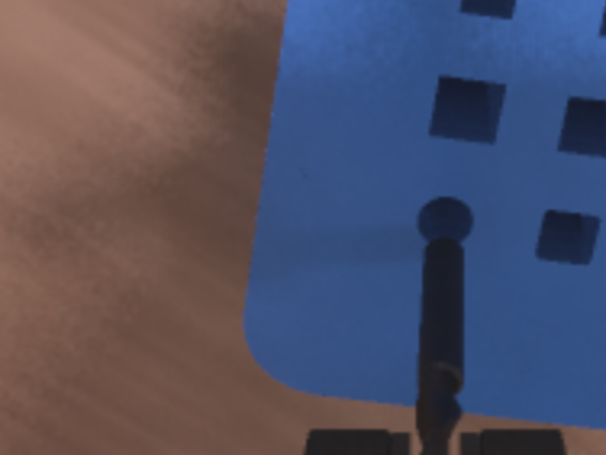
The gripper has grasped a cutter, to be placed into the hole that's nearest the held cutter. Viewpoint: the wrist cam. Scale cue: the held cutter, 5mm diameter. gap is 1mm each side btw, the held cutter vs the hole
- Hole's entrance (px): (445, 221)
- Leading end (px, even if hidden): (444, 253)
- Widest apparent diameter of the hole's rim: 56 px
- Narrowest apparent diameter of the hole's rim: 49 px
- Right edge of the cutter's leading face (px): (460, 252)
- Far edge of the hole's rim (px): (447, 246)
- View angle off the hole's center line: 30 degrees
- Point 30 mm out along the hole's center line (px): (456, 364)
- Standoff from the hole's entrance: 2.9 mm
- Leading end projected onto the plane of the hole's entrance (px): (443, 240)
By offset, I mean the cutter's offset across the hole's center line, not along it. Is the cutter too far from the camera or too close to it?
Too far from the camera, by 2.7 mm.
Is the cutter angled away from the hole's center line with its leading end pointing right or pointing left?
Right
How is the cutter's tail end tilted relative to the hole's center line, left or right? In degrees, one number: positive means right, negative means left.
-3
